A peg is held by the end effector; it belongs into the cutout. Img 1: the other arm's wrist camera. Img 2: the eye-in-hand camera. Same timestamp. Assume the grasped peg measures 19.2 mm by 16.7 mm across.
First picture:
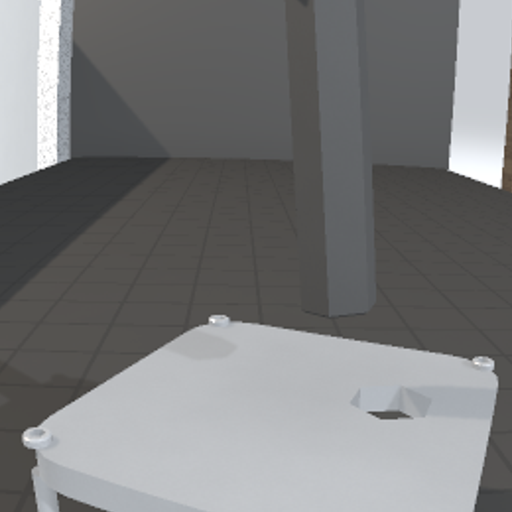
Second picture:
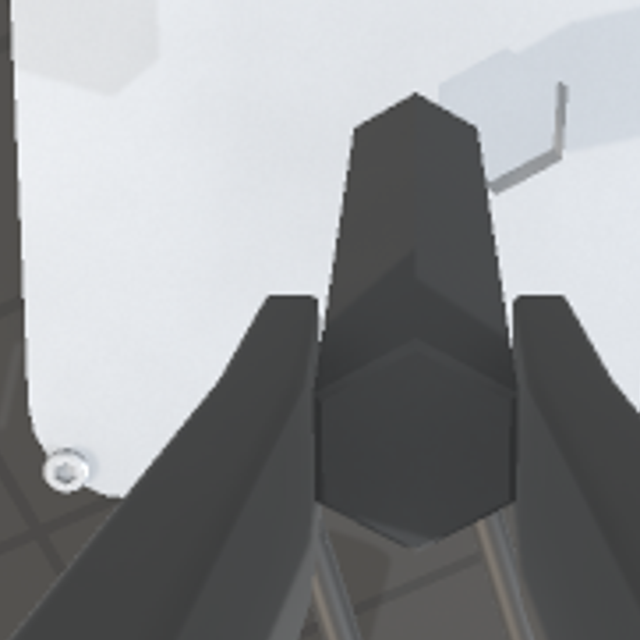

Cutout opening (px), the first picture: (391, 401)
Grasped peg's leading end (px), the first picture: (339, 308)
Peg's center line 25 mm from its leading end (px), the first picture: (335, 207)
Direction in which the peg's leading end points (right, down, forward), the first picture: [0.05, 0.97, 0.25]
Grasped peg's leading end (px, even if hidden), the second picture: (415, 161)
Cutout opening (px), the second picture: (501, 122)
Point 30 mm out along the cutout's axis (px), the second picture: (536, 173)
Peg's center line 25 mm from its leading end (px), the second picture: (415, 213)
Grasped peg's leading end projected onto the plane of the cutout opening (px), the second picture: (399, 123)
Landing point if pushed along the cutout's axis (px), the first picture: (333, 391)
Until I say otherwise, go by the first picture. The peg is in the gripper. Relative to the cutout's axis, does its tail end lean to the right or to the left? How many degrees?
6° left
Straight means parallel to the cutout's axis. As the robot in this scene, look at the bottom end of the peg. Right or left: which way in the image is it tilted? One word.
right
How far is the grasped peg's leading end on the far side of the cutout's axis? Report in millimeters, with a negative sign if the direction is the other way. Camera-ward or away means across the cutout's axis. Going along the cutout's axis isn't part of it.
3
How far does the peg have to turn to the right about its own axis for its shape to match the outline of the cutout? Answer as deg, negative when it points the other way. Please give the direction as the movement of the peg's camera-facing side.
-2
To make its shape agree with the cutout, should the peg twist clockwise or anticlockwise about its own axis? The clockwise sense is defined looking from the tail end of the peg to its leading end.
Clockwise
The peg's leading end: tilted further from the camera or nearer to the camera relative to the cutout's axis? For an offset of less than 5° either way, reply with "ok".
ok
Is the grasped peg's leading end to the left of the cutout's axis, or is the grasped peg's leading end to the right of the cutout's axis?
Left
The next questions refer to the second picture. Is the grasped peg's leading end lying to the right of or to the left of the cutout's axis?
Left
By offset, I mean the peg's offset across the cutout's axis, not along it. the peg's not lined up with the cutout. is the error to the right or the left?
to the left
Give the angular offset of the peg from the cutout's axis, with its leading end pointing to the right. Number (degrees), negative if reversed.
6
